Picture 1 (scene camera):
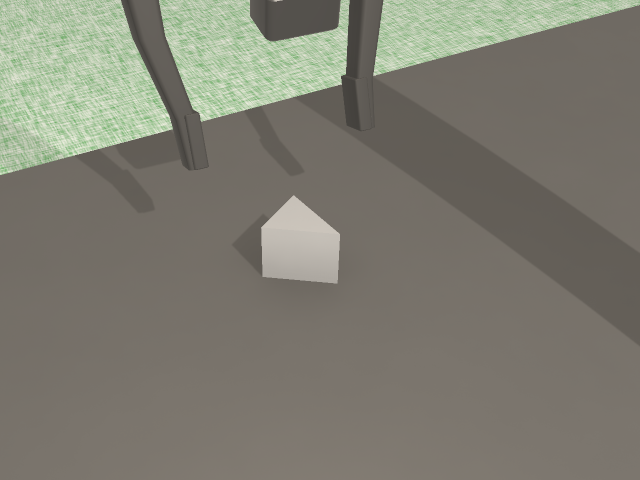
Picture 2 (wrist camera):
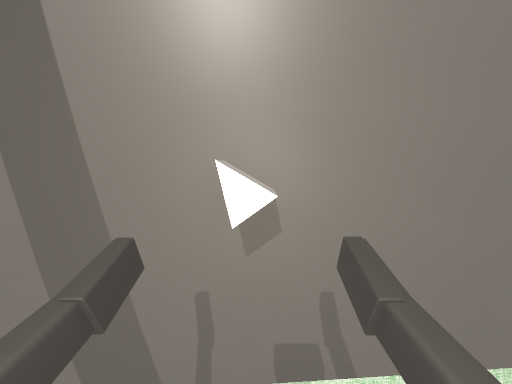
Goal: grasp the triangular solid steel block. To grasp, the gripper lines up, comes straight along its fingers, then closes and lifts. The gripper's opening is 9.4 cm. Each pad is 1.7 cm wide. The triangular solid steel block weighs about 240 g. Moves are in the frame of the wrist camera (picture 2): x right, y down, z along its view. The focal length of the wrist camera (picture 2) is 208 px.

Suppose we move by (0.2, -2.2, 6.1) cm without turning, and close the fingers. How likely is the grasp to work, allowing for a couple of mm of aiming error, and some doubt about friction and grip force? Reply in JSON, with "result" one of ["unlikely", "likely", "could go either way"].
{"result": "could go either way"}

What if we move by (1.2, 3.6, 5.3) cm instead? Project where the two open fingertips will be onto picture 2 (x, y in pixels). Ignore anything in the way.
(197, 280) and (326, 280)

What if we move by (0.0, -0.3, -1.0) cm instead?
(126, 253) and (349, 252)
